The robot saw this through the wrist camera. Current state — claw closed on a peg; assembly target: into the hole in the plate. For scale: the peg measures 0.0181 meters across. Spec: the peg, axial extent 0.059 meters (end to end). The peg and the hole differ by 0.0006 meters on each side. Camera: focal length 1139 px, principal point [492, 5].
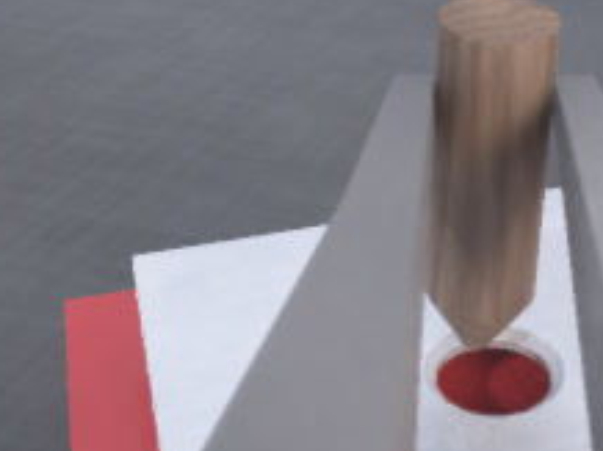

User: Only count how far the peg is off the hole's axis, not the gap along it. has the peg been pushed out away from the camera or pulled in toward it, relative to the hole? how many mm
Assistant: pushed out away from the camera, 5.2 mm
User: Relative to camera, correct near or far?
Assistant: Near
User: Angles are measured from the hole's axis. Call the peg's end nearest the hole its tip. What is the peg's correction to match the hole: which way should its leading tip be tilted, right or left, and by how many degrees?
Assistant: Right, 1.8 degrees
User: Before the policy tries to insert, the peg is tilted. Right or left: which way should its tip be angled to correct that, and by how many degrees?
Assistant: Right, 1.8 degrees
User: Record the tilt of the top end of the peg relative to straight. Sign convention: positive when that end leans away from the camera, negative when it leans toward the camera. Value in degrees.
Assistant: -2.4°
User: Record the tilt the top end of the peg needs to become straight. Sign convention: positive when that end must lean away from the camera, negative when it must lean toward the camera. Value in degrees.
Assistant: 2.4°
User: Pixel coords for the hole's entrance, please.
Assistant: [493, 368]
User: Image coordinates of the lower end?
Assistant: [475, 340]
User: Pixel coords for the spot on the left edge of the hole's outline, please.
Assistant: [434, 365]
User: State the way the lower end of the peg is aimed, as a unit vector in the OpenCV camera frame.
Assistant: [-0.07, 0.92, 0.38]
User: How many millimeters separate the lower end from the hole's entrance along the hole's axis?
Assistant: 1.3 mm
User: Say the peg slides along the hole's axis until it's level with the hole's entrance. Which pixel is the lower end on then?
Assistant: [475, 347]
